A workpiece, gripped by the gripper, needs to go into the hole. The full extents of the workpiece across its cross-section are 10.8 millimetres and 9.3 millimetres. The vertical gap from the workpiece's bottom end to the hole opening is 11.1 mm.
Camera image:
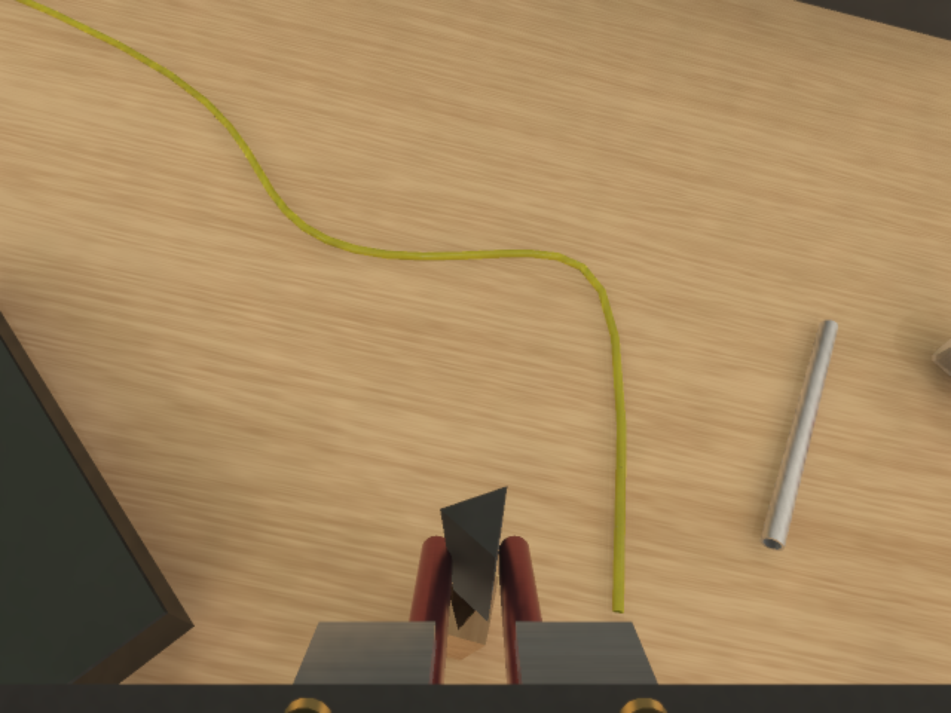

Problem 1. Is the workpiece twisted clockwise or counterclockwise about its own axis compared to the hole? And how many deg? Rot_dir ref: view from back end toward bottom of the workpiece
counterclockwise, 32°
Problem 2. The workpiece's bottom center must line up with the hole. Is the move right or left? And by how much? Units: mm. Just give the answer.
left, 2 mm
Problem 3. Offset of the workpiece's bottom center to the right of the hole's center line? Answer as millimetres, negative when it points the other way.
2
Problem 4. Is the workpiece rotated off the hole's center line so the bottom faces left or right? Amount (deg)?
right, 9°
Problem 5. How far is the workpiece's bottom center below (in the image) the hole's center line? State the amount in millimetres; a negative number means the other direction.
0
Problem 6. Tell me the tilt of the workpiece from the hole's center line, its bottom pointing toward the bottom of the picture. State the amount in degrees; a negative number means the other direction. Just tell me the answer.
1
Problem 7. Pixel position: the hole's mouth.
(464, 601)
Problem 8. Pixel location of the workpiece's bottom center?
(478, 594)
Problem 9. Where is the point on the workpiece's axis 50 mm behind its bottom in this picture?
(480, 533)
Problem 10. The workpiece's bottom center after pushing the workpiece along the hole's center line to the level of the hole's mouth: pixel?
(471, 602)
